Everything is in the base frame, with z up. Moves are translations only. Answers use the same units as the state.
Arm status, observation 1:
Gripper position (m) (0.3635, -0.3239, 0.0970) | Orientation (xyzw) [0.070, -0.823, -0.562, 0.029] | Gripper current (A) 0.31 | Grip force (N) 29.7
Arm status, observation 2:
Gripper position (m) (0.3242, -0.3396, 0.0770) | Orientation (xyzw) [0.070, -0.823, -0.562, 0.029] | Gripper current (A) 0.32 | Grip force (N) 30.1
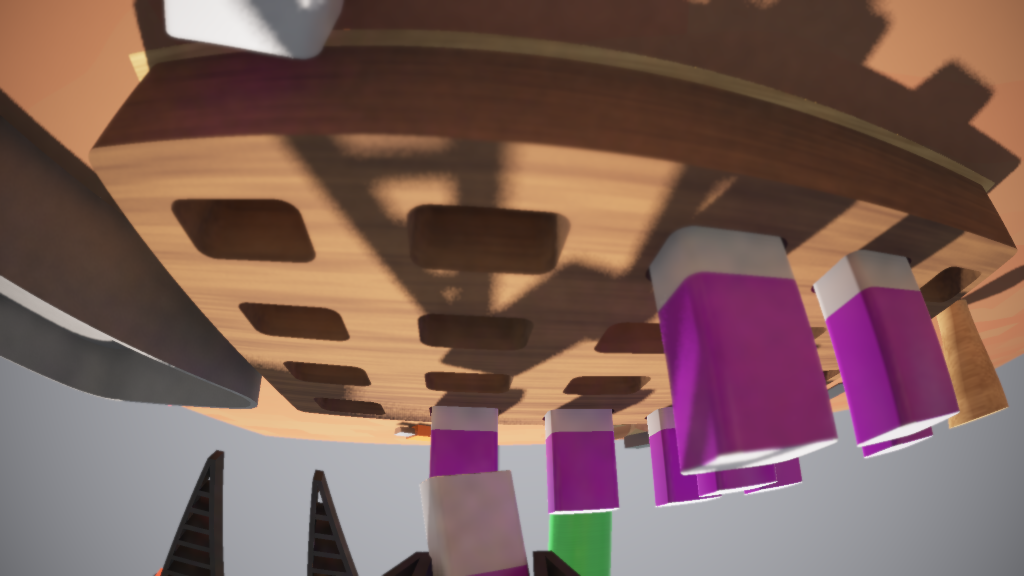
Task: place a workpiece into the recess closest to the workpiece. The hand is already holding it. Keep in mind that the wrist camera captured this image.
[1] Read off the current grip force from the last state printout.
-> 30.1 N
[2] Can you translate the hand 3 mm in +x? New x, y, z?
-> (0.3272, -0.3396, 0.0770)
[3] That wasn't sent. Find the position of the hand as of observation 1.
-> (0.3635, -0.3239, 0.0970)
